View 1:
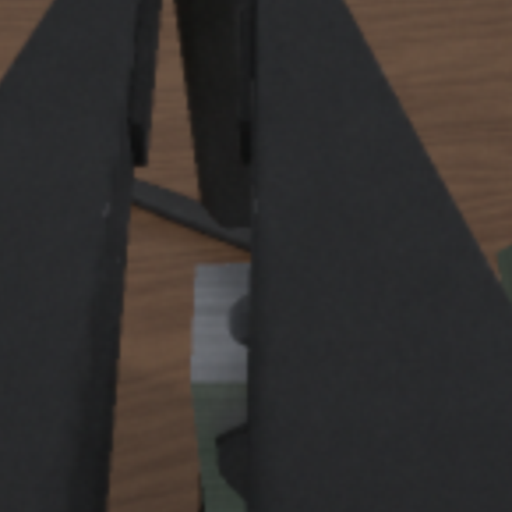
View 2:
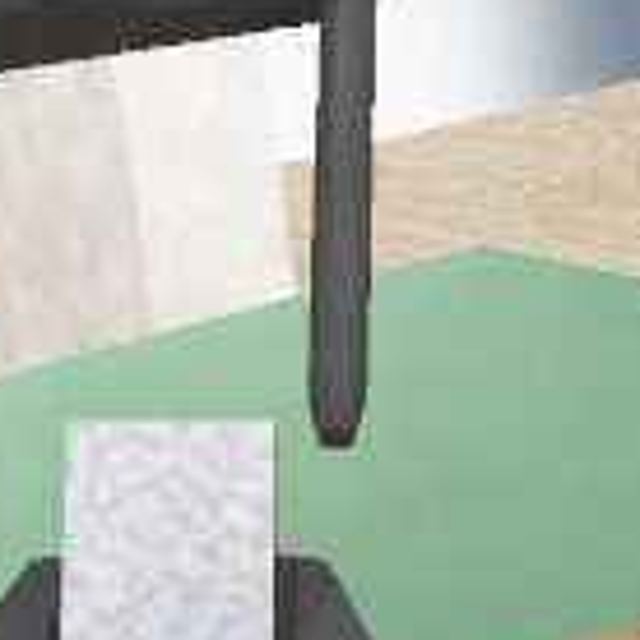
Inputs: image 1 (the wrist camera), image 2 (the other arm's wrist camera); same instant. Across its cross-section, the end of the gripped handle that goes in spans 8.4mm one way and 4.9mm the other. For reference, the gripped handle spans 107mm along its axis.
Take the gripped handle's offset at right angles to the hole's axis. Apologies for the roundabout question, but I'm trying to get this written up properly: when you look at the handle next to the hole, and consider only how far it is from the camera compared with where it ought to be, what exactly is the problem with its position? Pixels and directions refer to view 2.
It's too far from the camera
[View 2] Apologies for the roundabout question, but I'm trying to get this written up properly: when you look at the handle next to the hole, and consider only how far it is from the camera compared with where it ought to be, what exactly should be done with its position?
Move it closer to the camera
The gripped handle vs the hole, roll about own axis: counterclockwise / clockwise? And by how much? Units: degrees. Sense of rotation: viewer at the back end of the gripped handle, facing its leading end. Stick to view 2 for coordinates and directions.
0°
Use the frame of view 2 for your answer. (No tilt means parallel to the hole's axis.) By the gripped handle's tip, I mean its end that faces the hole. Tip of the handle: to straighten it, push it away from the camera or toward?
Away
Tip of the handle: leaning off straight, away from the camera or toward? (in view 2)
Toward
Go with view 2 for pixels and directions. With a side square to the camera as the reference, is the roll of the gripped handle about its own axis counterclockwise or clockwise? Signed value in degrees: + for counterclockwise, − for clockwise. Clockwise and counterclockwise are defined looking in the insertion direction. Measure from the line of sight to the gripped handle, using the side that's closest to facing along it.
1
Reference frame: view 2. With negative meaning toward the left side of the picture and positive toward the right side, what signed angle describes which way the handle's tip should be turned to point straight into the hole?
+2°
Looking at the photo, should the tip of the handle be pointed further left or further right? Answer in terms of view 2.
It should be pointed further right.
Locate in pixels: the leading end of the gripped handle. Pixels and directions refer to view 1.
[237, 218]
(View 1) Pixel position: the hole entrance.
[274, 319]
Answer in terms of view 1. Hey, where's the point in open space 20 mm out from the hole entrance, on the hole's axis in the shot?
[268, 207]
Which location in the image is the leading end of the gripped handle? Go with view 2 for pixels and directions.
[335, 440]
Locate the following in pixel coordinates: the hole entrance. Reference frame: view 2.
[179, 453]
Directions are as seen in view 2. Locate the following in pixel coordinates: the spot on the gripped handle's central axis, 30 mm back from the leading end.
[345, 105]
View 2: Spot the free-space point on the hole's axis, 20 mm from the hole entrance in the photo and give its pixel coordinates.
[184, 215]
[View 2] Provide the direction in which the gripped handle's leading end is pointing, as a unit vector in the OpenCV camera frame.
[-0.03, 0.95, -0.32]
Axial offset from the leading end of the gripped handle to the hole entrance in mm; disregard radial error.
2.3 mm
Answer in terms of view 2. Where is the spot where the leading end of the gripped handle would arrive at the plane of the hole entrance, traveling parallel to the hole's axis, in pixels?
[335, 467]
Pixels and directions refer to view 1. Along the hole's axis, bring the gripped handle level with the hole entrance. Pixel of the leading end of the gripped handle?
[238, 230]
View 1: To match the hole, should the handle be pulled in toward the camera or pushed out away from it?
Pulled in
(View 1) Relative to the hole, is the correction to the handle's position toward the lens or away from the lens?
Toward the lens
